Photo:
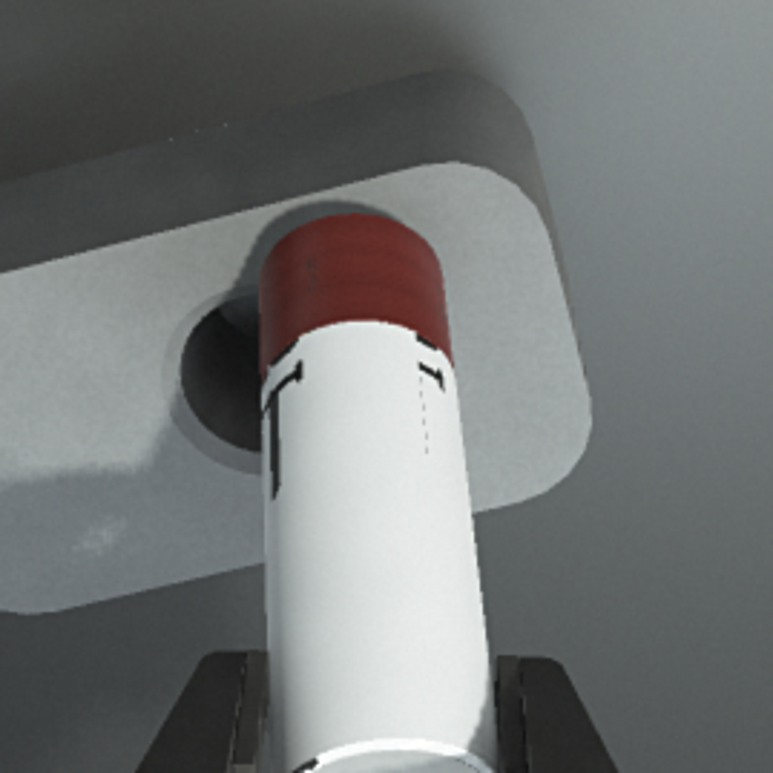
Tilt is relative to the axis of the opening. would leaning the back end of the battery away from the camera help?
no
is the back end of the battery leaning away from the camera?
yes
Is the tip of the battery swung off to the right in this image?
No.
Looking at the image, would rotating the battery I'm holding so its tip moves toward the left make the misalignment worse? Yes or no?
Yes
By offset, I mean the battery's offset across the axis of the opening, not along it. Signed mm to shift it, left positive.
8.1 mm
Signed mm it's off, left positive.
-8.1 mm
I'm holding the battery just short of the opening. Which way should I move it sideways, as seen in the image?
Left.
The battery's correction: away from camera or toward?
Away from the camera.
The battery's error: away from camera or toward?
Toward the camera.
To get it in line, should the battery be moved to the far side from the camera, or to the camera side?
To the far side from the camera, 15.7 mm.
